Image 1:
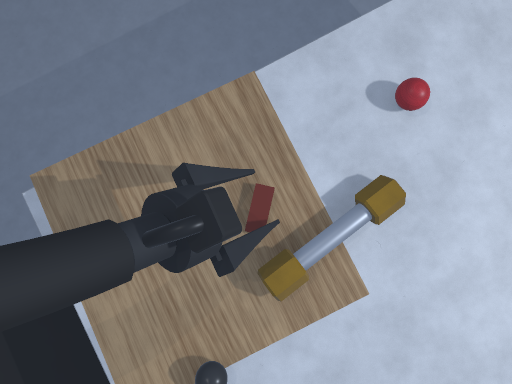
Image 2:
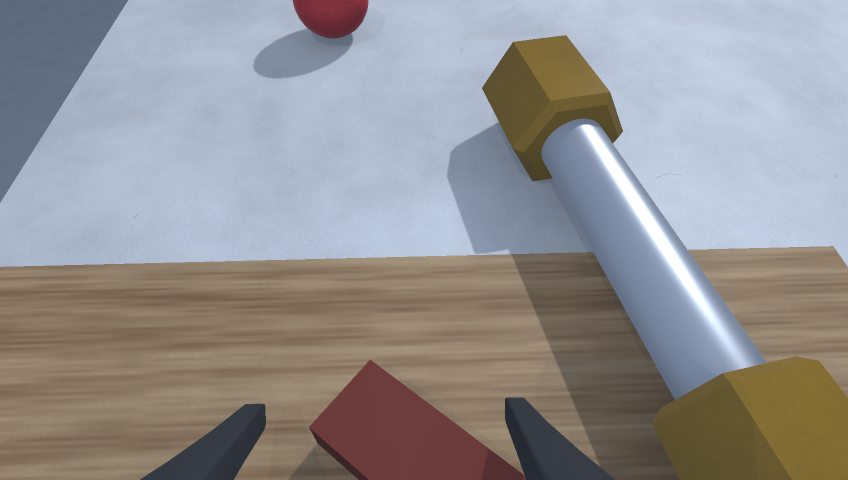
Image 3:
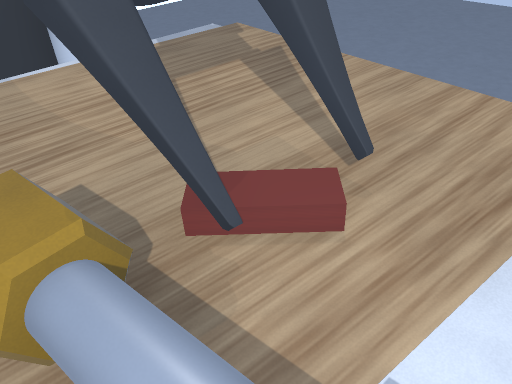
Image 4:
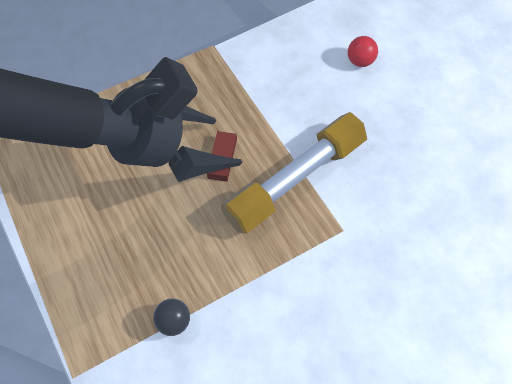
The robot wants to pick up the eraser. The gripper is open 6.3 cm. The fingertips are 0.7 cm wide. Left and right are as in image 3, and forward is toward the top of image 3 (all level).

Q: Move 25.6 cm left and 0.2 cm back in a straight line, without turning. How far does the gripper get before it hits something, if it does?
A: About 4.3 cm
